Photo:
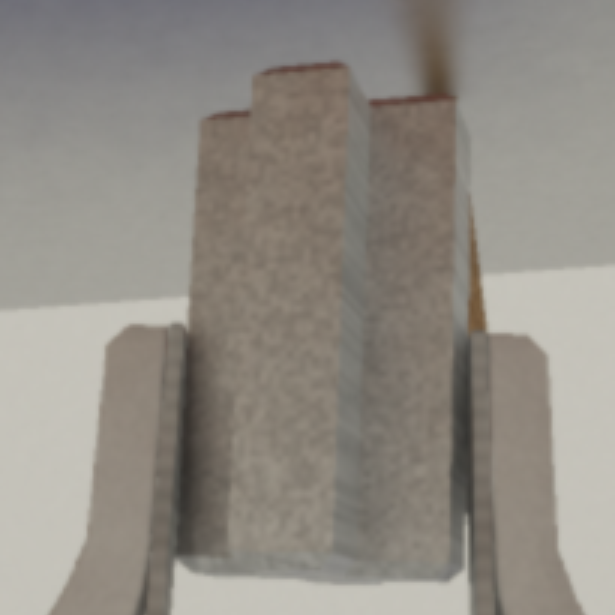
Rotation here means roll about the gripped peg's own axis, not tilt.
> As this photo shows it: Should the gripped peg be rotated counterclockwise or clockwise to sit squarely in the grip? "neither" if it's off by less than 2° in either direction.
clockwise

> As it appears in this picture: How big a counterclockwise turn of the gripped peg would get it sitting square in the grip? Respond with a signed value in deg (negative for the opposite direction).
-15
